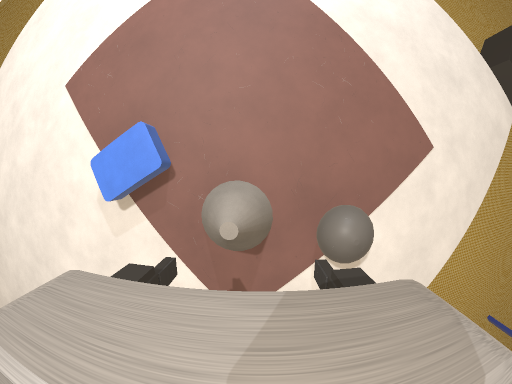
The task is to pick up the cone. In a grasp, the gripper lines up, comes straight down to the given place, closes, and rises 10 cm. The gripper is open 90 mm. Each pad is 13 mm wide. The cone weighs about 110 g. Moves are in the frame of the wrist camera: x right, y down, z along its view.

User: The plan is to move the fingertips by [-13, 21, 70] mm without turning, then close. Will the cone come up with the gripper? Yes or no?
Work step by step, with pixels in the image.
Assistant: Open fingertips: [189, 263] and [281, 265]
Their height above the table: 36 mm
Way in: clear.
Between the pads: nothing. They close 14 mm to the side of it.
Answer: No

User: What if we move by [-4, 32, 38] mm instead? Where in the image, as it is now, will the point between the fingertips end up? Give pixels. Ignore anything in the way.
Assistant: [241, 290]

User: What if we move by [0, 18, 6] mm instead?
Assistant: [245, 290]

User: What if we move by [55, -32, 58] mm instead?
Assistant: [309, 211]

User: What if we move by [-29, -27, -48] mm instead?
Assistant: [169, 243]
